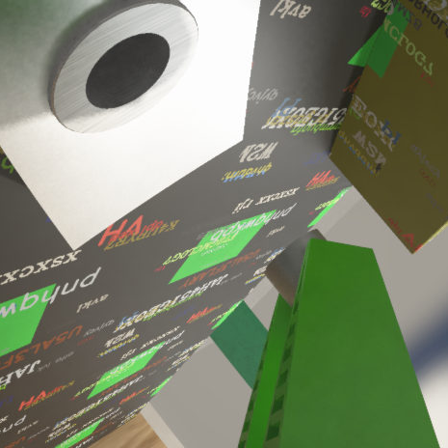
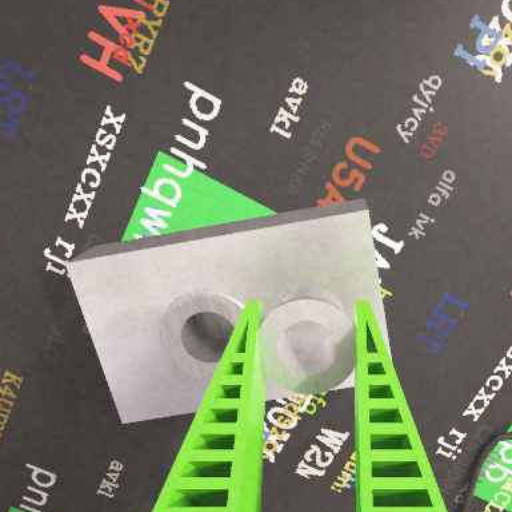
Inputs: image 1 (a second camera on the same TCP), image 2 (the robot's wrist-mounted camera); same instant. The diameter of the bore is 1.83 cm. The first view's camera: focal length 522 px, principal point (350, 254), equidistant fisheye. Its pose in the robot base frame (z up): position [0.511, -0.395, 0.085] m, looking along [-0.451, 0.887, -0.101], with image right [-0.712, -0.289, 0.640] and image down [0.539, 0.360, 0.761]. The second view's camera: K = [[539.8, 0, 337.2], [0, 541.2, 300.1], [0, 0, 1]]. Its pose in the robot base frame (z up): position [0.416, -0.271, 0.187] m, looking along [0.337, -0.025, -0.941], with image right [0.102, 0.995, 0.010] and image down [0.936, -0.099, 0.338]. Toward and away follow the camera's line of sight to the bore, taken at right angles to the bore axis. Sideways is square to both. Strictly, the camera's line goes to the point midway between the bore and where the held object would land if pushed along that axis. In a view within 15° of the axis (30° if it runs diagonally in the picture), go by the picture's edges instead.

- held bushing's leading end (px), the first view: (291, 252)
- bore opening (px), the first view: (128, 72)
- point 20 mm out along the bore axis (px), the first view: (184, 146)
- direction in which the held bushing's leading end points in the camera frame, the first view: [-0.64, -0.76, 0.11]
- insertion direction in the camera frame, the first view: [-0.64, -0.76, 0.10]
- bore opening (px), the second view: (208, 337)
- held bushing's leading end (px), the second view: (311, 318)
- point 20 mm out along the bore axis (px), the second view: (194, 365)
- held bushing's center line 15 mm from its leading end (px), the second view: (308, 343)
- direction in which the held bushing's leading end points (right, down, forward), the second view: [0.00, -0.34, 0.94]
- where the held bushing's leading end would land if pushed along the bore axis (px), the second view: (315, 273)
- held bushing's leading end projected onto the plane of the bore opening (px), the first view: (199, 137)
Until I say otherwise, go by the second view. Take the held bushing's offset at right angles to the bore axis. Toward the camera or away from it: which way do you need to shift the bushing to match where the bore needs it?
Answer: Away
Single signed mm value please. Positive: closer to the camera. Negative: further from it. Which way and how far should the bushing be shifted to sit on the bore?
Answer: -33.0
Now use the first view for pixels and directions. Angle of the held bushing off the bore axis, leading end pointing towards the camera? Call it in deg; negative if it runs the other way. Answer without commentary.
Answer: -1
